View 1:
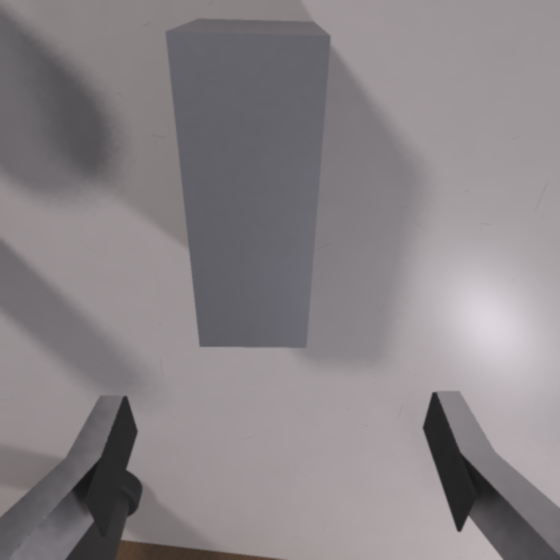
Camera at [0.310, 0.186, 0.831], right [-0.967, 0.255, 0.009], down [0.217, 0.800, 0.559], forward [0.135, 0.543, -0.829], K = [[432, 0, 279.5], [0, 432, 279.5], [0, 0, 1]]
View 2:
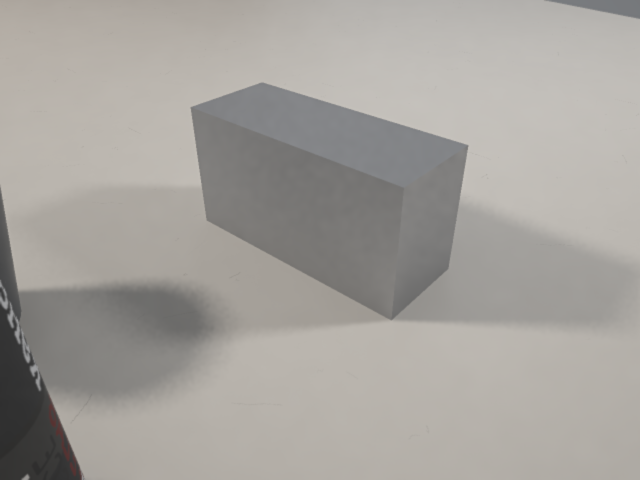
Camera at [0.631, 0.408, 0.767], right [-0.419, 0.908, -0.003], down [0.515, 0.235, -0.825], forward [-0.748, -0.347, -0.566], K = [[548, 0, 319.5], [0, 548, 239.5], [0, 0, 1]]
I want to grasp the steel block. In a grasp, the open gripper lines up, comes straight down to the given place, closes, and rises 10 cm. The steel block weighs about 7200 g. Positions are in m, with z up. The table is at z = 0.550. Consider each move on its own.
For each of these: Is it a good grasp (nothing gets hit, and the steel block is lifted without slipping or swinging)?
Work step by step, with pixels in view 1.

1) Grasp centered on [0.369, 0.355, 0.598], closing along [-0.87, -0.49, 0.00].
Open fingertips: [212, 340] and [305, 266]
Their height above the table: 0.048 m
Way in: a finger hits the steel block at [301, 294].
Answer: No

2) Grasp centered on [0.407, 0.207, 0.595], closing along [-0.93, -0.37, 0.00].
Open fingertips: [46, 149] and [165, 36]
Their height above the table: 0.045 m
Way in: a finger hits the steel block at [168, 56].
Answer: No
